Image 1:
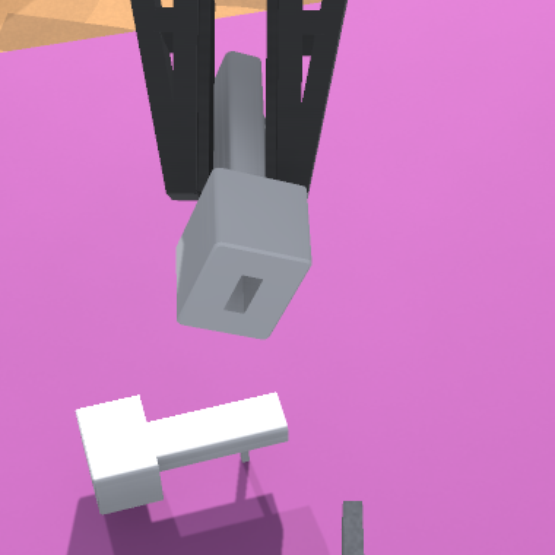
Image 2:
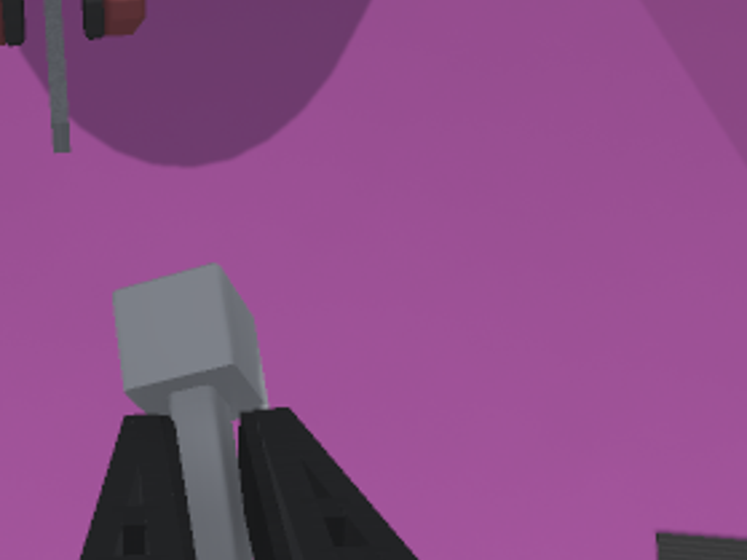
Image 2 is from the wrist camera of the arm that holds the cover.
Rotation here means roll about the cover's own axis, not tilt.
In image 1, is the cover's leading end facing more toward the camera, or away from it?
Toward

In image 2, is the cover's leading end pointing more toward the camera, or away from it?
Away

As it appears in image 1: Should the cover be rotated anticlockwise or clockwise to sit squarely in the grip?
Anticlockwise
